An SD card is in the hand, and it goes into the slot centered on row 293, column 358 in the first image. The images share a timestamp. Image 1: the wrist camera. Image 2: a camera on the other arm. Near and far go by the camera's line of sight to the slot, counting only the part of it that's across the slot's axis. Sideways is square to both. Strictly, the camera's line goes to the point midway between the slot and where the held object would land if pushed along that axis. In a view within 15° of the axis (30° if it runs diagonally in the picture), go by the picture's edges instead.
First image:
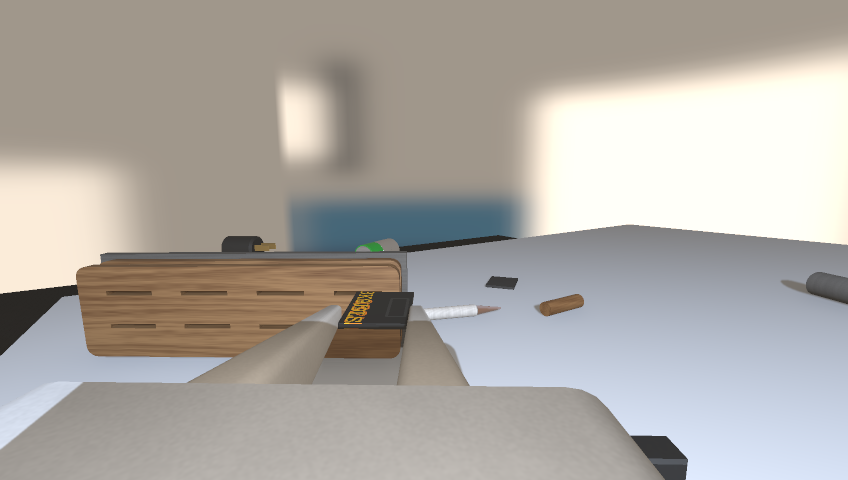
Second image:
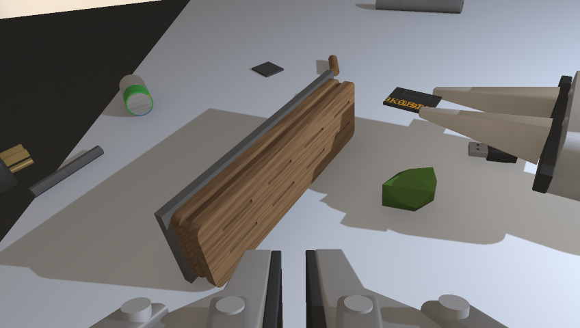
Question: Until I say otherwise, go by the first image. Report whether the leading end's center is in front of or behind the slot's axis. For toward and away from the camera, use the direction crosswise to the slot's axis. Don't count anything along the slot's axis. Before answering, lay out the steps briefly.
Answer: The first image: leading end at (385, 294), slot at (358, 293)
The second image: leading end at (389, 95), slot at (341, 109)
Let g be the gap along the axis, d the offset away from the first image's camera, and s the offset to the right in the first image
s ≈ 11.3 mm
In the first image it looks -5.3 mm out along the axis: 0.34 g + 0.94 d - 0.08 s = -5.3
In the second image it looks 30.2 mm out along the axis: 0.91 g + 0.05 d + 0.4 s = 30.2
Solving: g = 29.1 mm, d = -15.2 mm
Answer: in front
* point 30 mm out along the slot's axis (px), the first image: (345, 314)
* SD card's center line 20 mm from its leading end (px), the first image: (378, 312)
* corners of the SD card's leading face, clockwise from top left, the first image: (356, 291), (413, 291), (413, 296), (357, 296)
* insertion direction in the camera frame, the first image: [0.04, -0.16, 0.99]
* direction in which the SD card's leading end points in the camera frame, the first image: [0.06, -0.20, 0.98]
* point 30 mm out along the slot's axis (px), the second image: (381, 118)
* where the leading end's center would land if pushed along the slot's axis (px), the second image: (352, 88)
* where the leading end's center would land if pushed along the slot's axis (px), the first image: (391, 276)
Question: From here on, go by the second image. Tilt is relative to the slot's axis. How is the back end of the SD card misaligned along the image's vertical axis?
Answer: Tilted down
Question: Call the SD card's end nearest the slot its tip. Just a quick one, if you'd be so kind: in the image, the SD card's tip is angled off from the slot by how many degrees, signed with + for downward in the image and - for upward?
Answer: -3°
